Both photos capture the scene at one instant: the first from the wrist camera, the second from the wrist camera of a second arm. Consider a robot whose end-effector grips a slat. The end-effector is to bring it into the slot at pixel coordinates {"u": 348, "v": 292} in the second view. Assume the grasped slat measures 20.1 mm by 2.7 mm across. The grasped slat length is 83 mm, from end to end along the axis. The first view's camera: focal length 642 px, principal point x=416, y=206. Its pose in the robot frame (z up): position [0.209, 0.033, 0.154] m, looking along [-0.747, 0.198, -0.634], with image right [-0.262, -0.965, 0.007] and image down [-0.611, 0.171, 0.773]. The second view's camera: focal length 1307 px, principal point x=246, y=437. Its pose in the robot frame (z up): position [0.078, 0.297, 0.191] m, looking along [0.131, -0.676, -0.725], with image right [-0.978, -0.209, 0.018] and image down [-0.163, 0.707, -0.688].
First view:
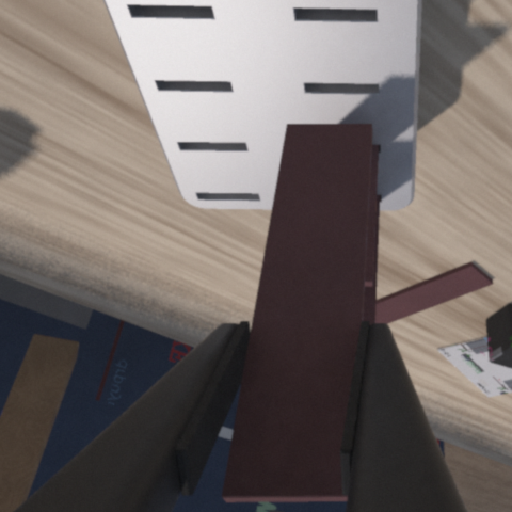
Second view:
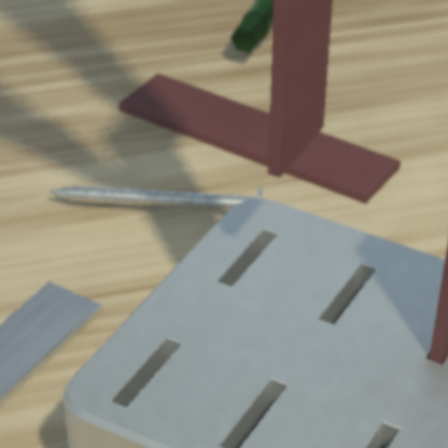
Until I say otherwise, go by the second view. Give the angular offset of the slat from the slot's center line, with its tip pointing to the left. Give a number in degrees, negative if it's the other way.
0.0
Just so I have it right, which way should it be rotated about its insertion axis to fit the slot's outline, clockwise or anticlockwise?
Clockwise
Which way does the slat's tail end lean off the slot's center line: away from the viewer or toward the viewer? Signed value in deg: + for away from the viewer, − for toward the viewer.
0.0
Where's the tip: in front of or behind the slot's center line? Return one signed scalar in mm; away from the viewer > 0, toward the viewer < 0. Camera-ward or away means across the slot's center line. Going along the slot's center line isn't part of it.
6
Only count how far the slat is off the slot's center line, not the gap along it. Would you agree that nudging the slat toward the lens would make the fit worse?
No
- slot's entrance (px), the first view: x=341, y=88
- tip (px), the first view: x=330, y=127
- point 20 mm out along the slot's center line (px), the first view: x=336, y=138
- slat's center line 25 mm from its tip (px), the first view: x=320, y=209
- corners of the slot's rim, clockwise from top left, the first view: x=304, y=83, x=378, y=84, x=378, y=94, x=305, y=92
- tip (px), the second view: x=296, y=150
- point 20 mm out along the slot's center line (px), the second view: x=355, y=215
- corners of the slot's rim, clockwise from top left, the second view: x=362, y=263, x=376, y=268, x=333, y=323, x=318, y=318
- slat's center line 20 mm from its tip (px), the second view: x=301, y=59
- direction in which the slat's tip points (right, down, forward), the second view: [-0.02, 0.69, 0.73]
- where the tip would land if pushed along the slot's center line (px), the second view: x=289, y=271
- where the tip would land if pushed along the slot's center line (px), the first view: x=339, y=47
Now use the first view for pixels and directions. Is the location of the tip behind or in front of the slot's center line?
in front
